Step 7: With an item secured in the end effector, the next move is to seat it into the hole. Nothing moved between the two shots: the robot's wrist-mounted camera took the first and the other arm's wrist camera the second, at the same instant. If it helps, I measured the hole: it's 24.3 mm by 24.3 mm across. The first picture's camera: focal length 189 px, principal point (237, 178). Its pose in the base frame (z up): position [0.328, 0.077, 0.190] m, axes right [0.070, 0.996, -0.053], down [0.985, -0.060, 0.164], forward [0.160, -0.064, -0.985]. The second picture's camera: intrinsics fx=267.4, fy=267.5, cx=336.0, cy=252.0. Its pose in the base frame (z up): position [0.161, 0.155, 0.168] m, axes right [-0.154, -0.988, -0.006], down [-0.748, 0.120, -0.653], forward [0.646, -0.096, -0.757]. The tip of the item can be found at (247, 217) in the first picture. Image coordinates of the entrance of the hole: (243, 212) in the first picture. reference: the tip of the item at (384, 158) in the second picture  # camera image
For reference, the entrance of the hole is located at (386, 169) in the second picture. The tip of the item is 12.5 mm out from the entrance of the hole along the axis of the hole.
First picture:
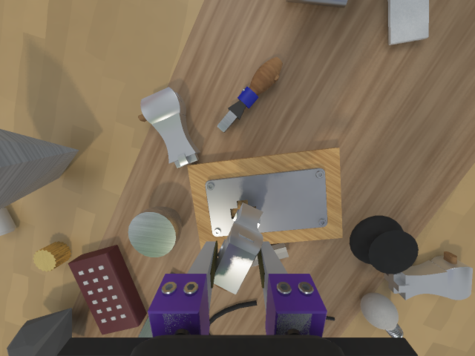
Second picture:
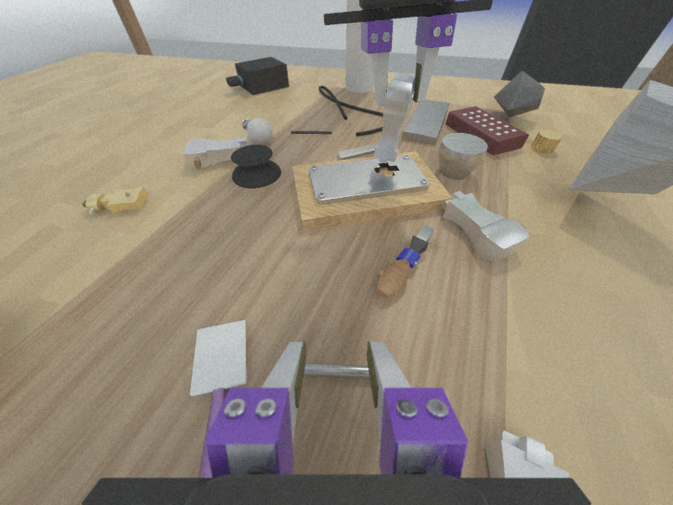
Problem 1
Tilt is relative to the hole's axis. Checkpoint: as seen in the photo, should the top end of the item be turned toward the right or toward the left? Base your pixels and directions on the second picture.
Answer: left

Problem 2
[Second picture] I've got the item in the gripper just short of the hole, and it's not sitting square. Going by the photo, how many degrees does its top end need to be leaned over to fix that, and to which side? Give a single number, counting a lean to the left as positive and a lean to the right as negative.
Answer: 6°

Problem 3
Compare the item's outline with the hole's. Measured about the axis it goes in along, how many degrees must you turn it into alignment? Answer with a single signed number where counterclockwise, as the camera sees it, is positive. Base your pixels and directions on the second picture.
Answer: +30 degrees

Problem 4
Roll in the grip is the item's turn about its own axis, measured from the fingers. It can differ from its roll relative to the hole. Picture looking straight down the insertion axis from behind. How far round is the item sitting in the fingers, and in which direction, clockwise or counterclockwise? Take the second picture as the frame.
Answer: 23° clockwise

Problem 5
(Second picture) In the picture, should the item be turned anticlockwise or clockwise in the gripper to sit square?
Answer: anticlockwise

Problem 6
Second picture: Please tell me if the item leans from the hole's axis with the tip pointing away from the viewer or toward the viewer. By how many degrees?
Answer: 5° toward

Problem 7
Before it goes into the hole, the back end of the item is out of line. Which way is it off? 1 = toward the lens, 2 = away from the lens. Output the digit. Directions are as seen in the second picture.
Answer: 2

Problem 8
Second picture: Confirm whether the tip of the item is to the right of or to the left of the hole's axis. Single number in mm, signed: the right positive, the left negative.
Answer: -4

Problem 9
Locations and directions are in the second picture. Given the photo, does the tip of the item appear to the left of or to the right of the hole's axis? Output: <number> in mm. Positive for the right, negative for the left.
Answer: -4
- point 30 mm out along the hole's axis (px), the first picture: (242, 225)
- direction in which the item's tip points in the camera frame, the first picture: [0.17, -0.21, 0.96]
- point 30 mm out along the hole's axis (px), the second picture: (391, 140)
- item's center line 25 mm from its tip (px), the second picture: (391, 131)
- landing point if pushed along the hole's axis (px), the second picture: (382, 169)
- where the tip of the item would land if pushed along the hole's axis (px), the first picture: (247, 212)
